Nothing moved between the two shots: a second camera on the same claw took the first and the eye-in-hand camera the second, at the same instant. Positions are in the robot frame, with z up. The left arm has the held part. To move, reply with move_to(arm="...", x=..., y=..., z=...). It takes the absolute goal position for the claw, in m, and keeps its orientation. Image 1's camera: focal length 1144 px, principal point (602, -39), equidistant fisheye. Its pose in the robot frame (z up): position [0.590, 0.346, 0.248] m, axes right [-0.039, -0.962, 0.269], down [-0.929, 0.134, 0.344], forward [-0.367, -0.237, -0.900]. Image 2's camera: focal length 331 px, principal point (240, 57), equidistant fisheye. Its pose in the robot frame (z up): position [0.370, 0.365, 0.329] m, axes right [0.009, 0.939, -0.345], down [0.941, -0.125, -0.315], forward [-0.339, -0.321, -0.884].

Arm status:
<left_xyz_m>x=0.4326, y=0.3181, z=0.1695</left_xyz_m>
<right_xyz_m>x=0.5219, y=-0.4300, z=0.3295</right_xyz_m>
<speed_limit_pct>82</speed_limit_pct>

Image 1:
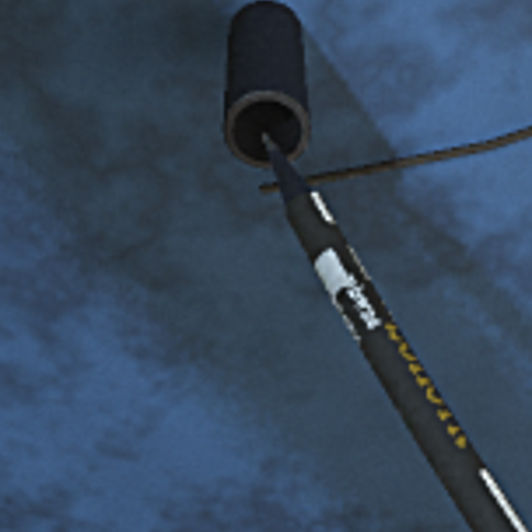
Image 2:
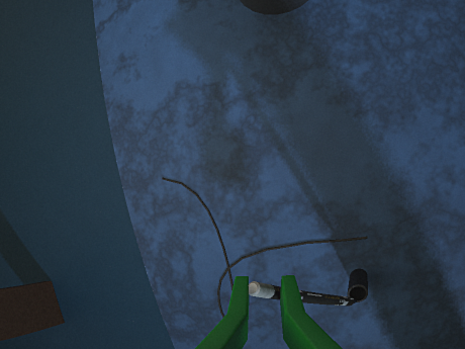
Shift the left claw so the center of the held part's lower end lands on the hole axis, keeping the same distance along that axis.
move_to(arm="left", x=0.4285, y=0.3182, z=0.1695)
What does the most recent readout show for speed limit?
82%
